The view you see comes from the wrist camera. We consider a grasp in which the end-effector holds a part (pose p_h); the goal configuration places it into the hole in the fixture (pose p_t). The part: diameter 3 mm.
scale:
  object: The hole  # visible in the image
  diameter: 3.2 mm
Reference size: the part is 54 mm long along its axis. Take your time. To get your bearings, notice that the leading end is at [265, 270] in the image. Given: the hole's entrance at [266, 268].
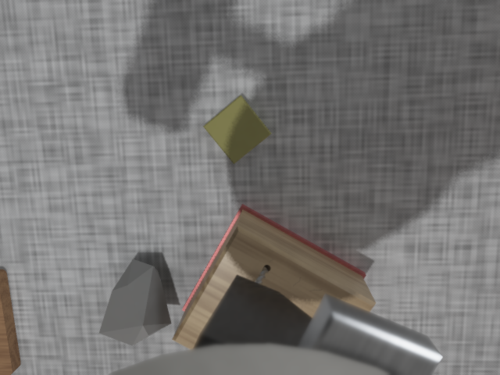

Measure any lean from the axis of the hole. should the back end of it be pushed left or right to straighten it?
right
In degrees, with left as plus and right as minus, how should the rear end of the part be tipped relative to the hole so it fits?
-8°
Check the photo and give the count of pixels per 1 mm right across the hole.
2.3
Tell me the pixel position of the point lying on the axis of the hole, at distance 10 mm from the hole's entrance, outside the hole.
[266, 277]
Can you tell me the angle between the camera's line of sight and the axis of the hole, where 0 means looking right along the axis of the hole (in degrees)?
21 deg
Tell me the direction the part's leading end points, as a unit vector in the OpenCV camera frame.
[0.20, -0.10, 0.98]
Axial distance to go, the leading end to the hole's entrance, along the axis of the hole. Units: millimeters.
1.9 mm
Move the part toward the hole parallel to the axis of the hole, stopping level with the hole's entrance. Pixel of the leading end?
[265, 268]
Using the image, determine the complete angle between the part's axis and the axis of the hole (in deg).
9 deg
